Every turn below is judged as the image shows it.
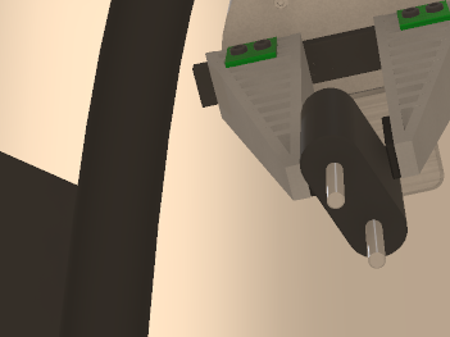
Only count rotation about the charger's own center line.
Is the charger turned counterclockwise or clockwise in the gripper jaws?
counterclockwise
